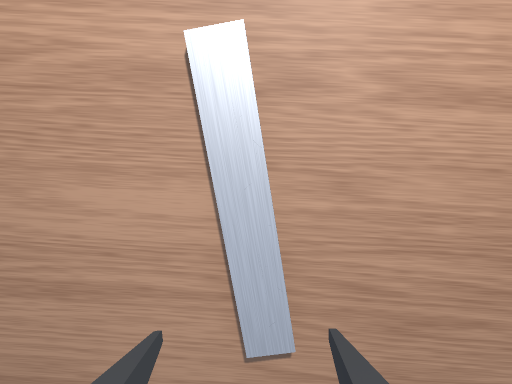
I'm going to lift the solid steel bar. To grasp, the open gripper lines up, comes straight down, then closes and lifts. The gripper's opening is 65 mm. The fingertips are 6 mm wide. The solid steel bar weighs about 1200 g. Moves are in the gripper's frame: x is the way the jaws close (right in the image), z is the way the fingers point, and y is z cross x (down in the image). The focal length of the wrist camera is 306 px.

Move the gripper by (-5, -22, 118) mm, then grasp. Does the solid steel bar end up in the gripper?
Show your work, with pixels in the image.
Open fingertips: (203, 206) and (289, 204)
Their height above the table: 8 mm
Way in: clear.
The fingers overlap it by 7 mm from their tips.
Width at the pads: 40 mm
Once gripped, the pads press on it about 5° from head-on.
Weight: about 1200 g
Center of mass: (245, 205), 0 mm horizontally from the middle of where it's gripped
The pads can hold that.
Answer: Yes.
